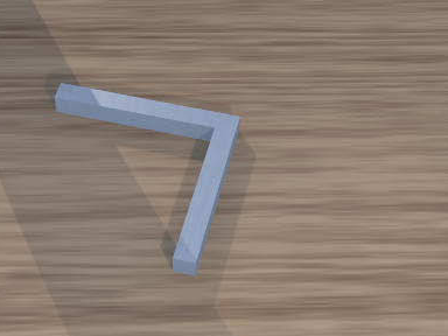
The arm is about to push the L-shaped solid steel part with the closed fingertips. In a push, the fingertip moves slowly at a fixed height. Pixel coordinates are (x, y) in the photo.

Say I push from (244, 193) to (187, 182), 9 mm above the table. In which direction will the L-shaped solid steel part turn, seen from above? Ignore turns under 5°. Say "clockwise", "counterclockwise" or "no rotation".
clockwise
